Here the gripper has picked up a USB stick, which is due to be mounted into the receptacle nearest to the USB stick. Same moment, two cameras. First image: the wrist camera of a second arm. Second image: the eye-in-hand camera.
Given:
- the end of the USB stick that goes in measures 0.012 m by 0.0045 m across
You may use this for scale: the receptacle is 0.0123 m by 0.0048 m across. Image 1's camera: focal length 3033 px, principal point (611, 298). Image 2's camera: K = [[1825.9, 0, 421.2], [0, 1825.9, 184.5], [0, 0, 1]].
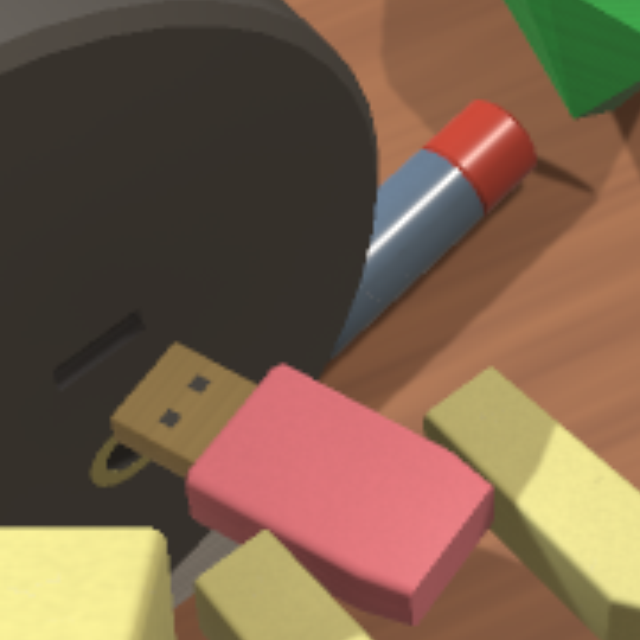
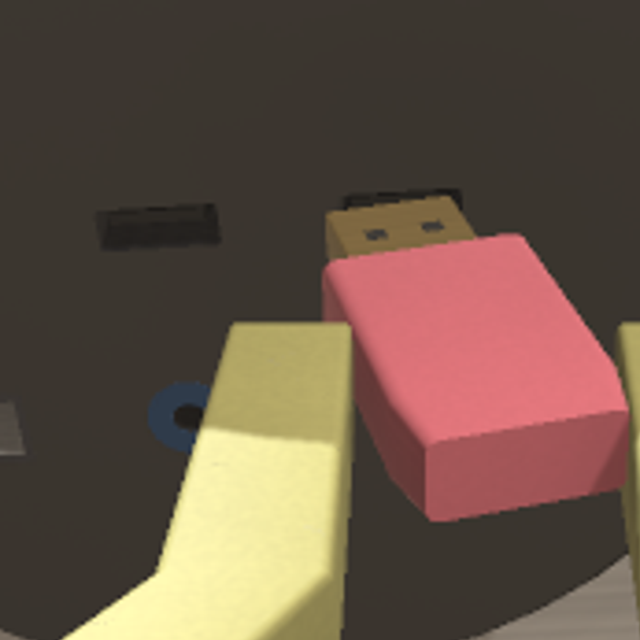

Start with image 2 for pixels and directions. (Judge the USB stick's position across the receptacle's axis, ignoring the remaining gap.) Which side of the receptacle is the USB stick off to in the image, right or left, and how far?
Left, 1.2 mm
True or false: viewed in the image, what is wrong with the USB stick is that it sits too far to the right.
False
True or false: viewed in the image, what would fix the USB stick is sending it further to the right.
True
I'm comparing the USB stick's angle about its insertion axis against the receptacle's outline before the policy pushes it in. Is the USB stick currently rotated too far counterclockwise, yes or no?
No.
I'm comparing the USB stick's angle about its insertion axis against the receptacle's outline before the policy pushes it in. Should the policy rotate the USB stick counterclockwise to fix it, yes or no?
Yes.
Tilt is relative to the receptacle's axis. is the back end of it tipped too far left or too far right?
right
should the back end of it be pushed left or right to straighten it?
left
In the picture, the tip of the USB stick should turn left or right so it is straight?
right
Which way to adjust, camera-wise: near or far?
Far.
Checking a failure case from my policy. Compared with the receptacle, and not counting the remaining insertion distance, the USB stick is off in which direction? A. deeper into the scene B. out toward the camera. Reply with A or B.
B
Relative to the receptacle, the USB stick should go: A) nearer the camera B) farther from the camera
B
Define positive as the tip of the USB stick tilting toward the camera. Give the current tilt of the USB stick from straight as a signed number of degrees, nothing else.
-3
